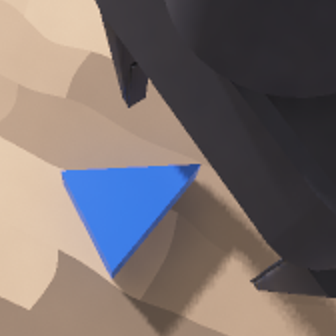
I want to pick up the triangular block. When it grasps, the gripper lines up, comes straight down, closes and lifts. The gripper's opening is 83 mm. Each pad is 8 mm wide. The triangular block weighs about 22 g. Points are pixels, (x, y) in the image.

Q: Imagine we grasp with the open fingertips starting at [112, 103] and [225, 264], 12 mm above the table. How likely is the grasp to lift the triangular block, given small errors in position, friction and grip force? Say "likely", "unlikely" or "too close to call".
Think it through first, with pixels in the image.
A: Way in: clear.
The fingers overlap it by 9 mm from their tips.
Width at the pads: 15 mm
Once gripped, the pads press on it about 25° from head-on.
Weight: about 22 g
Center of mass: [124, 207], 21 mm horizontally from the middle of where it's gripped
The pads can hold that.
Answer: likely
